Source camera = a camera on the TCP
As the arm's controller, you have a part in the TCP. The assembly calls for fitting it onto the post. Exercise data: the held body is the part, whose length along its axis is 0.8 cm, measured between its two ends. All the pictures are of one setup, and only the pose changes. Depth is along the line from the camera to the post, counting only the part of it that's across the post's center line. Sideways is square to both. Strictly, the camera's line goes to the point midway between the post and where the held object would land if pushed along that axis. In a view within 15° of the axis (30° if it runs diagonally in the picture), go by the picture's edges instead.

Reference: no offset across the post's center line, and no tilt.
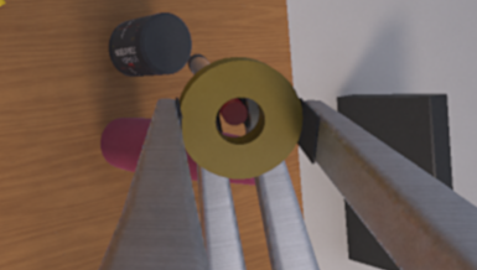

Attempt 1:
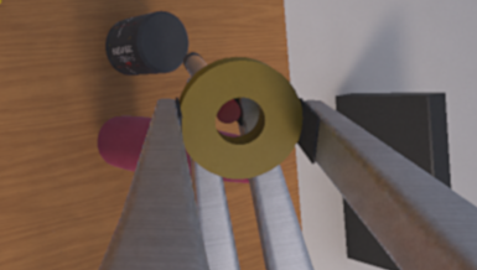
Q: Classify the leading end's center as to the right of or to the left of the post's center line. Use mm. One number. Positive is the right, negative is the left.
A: 1.9

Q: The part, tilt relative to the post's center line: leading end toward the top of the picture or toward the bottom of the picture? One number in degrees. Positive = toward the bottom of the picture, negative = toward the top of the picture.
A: -0.2
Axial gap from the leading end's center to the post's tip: 0.2 mm

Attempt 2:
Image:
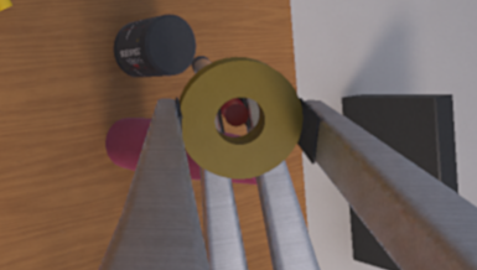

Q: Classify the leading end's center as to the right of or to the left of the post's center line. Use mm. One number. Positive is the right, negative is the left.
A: -1.3

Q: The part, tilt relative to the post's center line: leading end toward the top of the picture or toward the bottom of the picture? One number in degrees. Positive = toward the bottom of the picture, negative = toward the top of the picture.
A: 0.0
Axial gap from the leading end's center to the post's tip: 5.0 mm

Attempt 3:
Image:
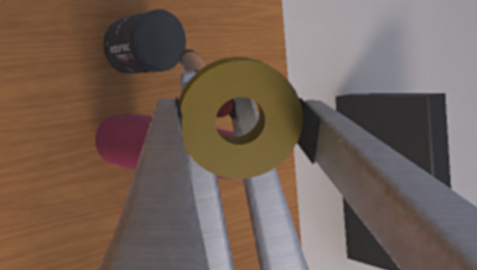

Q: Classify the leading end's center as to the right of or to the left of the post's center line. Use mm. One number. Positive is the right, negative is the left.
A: 3.8

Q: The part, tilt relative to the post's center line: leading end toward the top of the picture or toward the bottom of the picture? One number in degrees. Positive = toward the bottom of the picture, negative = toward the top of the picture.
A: 0.0
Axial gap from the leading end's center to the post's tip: 2.1 mm

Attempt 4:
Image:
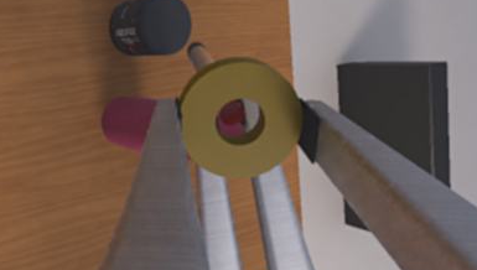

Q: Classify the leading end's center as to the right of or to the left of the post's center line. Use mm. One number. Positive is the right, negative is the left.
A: 1.0

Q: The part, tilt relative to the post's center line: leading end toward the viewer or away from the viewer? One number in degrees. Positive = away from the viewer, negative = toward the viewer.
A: 0.0
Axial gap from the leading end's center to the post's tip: 6.0 mm

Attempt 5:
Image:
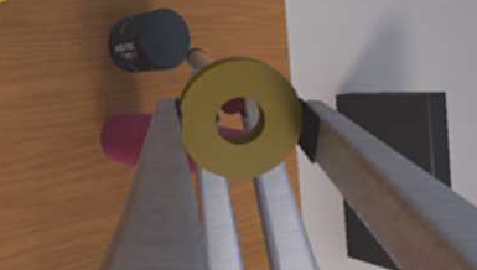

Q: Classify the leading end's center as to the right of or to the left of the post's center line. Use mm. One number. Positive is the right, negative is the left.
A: 0.3

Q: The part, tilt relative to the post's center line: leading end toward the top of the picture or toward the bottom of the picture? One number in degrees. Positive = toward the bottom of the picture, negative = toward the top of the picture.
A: 0.1
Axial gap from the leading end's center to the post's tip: 5.1 mm

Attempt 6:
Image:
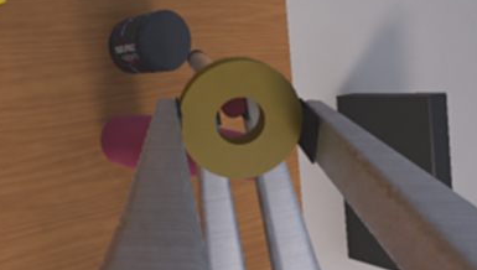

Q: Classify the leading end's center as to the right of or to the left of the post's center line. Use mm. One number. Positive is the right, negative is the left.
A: 0.0

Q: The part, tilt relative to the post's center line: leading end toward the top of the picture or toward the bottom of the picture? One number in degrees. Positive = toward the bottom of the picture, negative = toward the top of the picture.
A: 0.0
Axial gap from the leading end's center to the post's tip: 3.1 mm

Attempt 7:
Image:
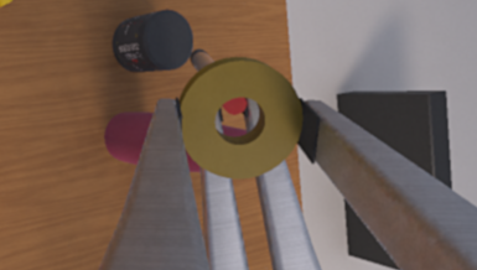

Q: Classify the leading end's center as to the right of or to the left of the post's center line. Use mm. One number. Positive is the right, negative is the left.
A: -1.9

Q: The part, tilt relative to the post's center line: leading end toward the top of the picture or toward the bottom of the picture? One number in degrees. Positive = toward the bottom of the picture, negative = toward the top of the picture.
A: -0.3
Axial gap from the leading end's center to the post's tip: 12.0 mm
